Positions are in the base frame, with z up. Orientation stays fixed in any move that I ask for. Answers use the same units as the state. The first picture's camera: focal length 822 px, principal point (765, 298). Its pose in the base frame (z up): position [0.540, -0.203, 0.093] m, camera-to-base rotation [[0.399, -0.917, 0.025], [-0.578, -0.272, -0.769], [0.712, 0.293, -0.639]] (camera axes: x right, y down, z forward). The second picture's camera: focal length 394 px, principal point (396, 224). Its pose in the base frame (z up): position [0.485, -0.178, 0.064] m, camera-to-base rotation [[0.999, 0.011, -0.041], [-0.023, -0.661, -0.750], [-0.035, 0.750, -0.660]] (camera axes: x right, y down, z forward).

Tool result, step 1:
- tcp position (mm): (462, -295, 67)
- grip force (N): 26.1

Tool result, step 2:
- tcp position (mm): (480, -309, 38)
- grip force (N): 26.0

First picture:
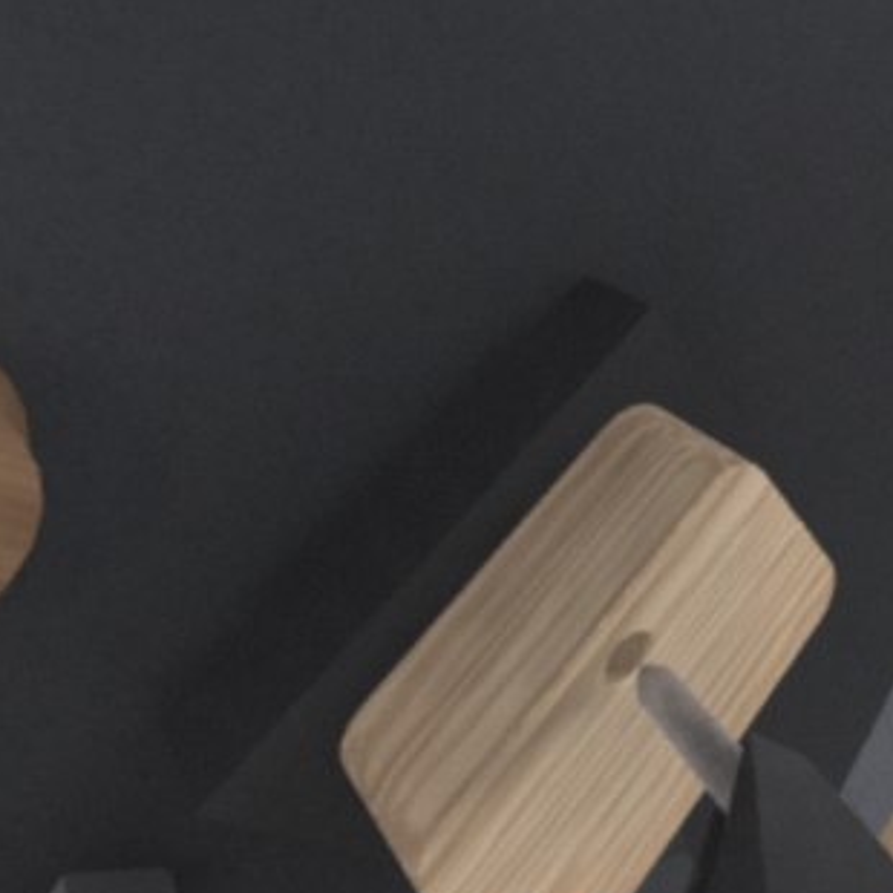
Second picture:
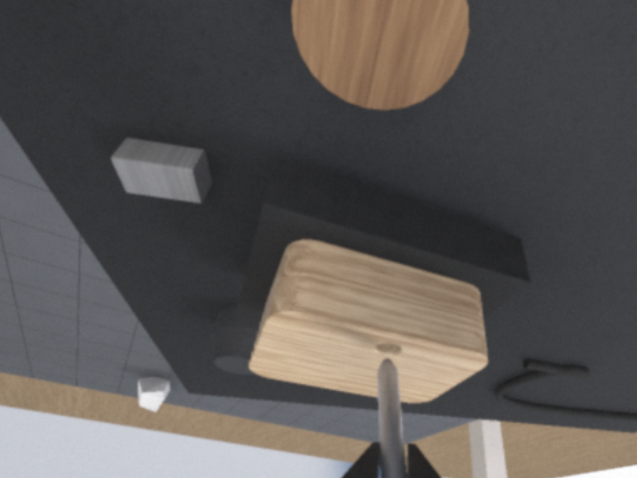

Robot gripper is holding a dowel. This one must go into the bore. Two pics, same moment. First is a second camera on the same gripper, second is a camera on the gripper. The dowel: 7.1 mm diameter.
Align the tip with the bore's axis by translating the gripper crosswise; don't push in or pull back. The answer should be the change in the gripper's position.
(0, 0, 0)

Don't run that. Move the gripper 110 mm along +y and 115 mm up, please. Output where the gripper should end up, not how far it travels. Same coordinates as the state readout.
(480, -199, 153)

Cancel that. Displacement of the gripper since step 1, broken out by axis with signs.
(18, -14, -29)
